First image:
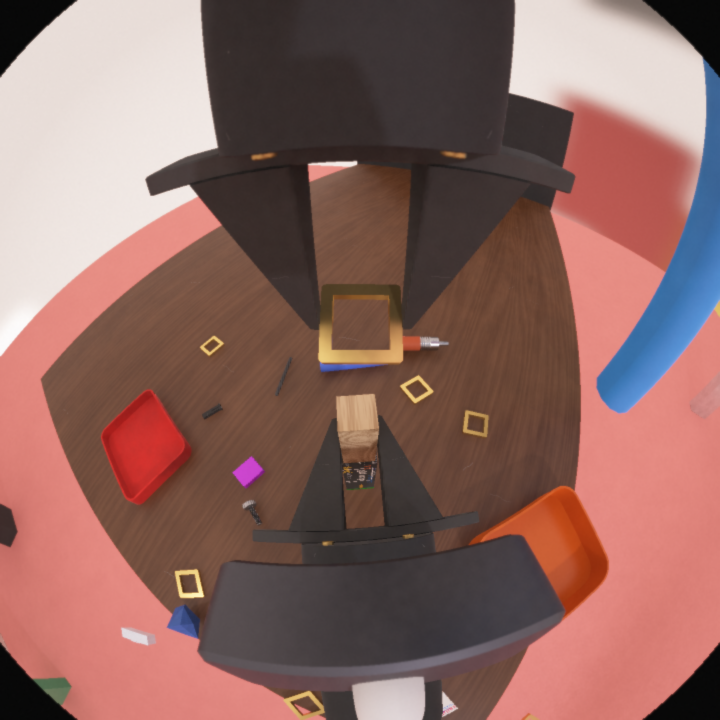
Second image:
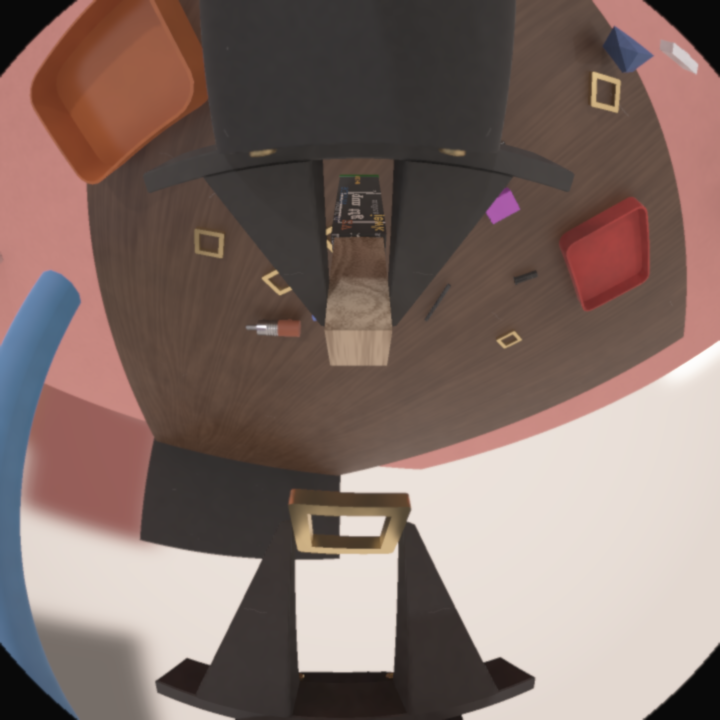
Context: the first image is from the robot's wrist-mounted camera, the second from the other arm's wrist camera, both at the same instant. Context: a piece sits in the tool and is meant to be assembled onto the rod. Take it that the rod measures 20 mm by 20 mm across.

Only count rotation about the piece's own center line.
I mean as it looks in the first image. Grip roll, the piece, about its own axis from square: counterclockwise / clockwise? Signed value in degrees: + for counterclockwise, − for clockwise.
-0.2
